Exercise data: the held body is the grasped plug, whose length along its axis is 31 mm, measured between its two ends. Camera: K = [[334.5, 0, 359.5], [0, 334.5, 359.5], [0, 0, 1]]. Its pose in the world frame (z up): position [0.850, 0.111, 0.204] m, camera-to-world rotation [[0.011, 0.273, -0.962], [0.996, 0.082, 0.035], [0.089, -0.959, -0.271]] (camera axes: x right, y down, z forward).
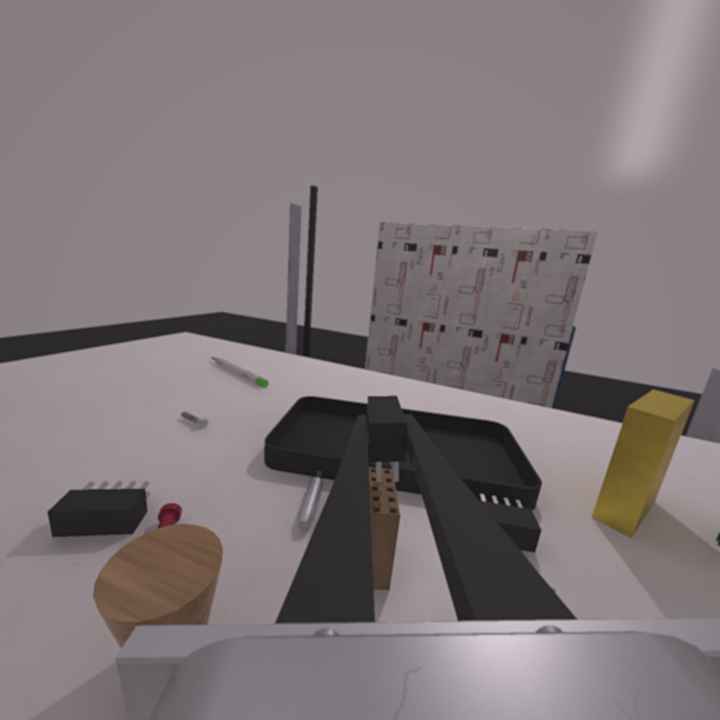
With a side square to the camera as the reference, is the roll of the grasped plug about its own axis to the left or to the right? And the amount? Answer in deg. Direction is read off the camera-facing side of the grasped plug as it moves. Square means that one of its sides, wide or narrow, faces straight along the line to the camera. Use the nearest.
4° right
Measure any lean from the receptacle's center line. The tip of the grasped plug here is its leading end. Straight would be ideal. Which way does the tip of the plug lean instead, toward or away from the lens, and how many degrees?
Toward the lens, 4°
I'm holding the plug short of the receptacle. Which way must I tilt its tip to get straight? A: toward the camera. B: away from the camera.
B
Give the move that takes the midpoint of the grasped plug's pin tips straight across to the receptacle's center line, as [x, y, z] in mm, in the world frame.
[1.2, 0.1, 0.0]
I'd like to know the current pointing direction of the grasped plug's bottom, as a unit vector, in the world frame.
[0.08, 0.11, -0.99]
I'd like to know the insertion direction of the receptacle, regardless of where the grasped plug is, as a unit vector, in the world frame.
[0.00, 0.00, -1.00]
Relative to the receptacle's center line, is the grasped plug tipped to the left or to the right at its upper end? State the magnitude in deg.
7° left
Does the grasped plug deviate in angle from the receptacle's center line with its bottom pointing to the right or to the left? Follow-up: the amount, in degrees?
7° right
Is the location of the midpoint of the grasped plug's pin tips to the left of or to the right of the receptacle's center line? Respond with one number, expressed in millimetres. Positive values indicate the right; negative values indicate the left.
0
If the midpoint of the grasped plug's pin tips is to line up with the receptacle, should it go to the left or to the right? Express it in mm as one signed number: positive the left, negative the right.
0
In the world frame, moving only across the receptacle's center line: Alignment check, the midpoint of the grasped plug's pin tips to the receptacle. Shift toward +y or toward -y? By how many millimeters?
0 mm
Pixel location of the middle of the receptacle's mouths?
(382, 488)
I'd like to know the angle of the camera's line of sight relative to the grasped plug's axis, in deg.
62
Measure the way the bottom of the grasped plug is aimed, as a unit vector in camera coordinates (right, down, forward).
[0.02, 0.98, 0.19]
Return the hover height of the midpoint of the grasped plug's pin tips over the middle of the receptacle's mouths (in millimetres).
14
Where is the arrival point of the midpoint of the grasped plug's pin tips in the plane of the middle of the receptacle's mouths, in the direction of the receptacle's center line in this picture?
(382, 487)
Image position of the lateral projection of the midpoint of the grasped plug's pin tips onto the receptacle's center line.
(385, 465)
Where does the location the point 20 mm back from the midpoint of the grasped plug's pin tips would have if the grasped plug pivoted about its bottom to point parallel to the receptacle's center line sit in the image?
(389, 429)
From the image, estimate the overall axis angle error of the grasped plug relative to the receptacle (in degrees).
8
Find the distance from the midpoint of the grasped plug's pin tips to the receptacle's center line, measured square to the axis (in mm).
1
